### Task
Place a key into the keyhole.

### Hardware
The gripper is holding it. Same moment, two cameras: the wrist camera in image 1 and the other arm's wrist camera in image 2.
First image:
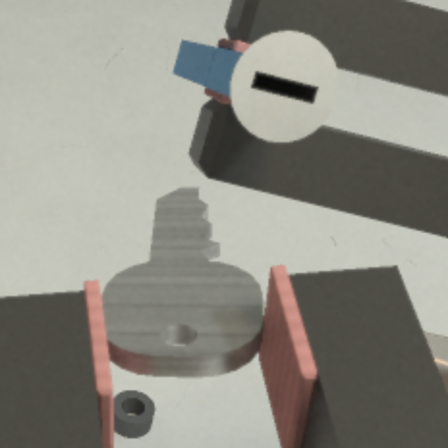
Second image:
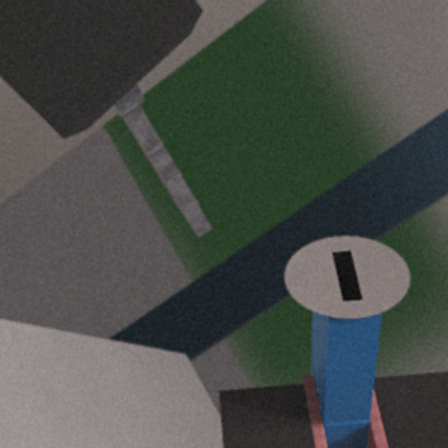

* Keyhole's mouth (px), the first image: (284, 87)
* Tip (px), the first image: (189, 193)
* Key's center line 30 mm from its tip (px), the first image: (179, 330)
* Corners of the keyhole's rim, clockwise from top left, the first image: (255, 70), (318, 87), (313, 104), (250, 88)
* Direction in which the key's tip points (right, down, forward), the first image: [0.14, -0.61, 0.78]
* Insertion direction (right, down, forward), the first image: [-0.06, -0.29, 0.96]
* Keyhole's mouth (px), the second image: (346, 275)
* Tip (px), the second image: (202, 229)
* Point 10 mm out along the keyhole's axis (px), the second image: (351, 204)
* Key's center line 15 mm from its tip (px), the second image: (139, 124)
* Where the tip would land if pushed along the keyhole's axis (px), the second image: (203, 240)
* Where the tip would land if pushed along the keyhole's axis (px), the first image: (187, 191)

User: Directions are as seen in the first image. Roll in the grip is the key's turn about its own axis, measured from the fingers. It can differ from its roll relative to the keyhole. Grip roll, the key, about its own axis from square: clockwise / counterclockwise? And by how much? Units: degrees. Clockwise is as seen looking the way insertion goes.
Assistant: Counterclockwise, 2 degrees

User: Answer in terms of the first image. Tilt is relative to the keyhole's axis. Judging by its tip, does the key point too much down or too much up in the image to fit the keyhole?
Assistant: up

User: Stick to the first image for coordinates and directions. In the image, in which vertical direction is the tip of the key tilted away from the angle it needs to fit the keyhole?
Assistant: Up

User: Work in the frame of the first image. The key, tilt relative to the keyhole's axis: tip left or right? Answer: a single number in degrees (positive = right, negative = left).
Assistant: 11

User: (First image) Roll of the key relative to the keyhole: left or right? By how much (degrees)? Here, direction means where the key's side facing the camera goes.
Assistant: Left, 18 degrees

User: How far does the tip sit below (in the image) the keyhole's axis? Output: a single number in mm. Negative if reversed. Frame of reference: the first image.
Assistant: 13.8
